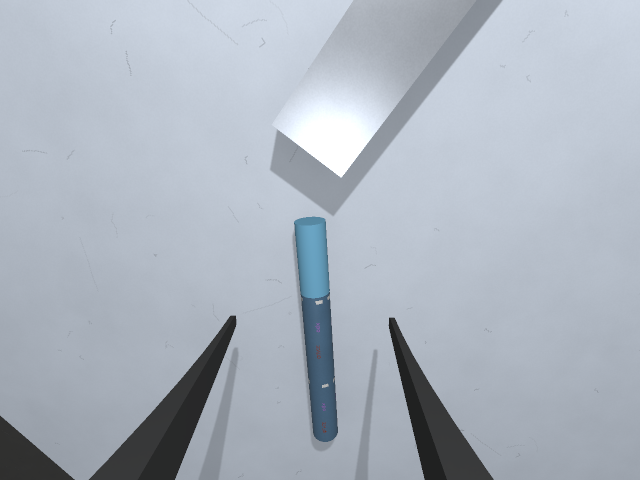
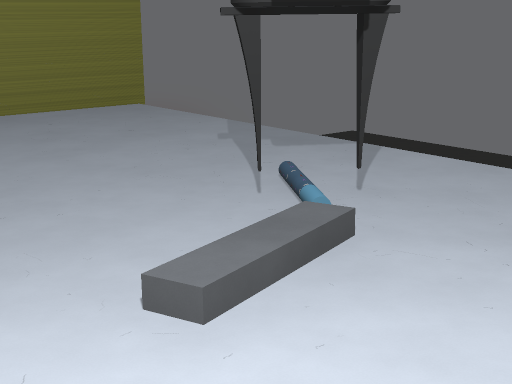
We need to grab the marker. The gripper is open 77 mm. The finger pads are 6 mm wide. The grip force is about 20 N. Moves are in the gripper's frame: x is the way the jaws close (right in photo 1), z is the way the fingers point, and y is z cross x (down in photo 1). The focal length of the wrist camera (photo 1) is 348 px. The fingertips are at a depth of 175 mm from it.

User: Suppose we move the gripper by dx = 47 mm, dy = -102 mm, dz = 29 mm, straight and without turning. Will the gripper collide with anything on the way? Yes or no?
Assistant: Yes
